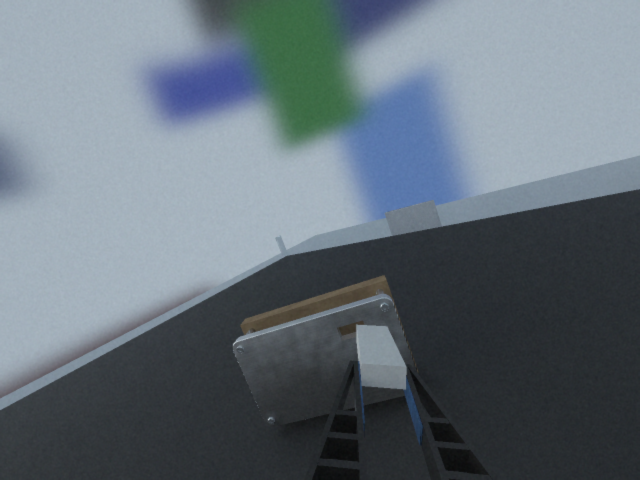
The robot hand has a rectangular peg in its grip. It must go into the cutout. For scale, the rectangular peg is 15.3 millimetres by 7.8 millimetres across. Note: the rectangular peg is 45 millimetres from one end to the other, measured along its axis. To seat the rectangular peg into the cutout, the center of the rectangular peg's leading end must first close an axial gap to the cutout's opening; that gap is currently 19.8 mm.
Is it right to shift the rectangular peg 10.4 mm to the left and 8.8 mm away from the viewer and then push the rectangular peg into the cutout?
Not yet. Tilt the rectangular peg's tail end 11° away from the viewer, pivoting on its tip. Twist it 20° anticlockwise, as seen from its tail end. Then make that move, and guide it straight in.
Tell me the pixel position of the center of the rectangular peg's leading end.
(371, 333)
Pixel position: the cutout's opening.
(352, 330)
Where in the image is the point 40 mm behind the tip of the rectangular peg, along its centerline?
(381, 369)
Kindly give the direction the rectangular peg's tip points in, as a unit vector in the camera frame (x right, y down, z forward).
[0.12, 0.02, 0.99]
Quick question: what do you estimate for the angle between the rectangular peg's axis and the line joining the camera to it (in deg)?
19°
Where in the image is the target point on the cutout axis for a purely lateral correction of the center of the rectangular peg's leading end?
(353, 350)
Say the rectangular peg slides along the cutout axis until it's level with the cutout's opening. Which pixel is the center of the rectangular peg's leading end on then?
(368, 315)
